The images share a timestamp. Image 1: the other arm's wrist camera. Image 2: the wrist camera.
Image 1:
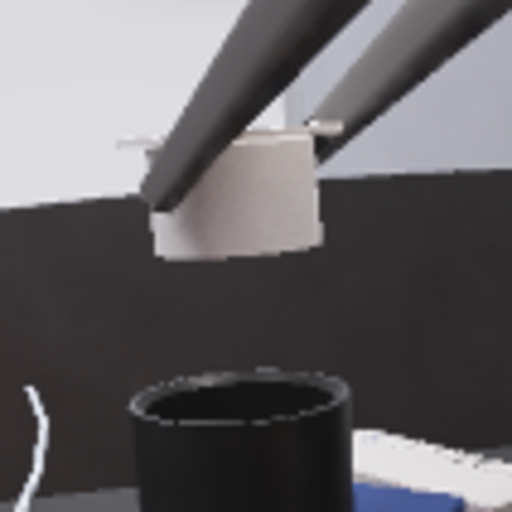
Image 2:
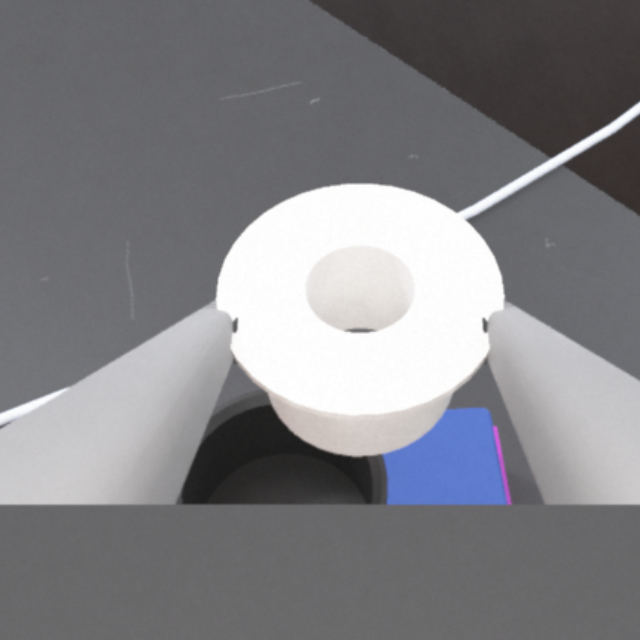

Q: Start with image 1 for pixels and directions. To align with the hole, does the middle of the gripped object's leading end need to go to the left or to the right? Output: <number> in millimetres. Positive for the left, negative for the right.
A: 3
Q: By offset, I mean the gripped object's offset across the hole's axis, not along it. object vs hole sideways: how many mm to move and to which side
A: 3 mm, left
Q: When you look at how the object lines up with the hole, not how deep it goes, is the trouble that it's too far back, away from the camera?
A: Yes
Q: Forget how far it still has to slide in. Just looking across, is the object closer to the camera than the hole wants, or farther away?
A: farther away
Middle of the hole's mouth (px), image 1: (239, 395)
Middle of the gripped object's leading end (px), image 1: (238, 246)
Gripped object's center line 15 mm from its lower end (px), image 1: (233, 184)
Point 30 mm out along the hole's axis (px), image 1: (228, 264)
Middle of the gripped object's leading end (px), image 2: (360, 369)
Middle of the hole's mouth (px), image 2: (277, 483)
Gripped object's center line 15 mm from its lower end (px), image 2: (360, 327)
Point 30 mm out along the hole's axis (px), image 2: (267, 416)
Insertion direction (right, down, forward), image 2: [0.00, 0.68, 0.74]
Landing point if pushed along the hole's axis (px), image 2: (360, 442)
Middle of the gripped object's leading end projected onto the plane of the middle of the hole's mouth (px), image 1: (248, 374)
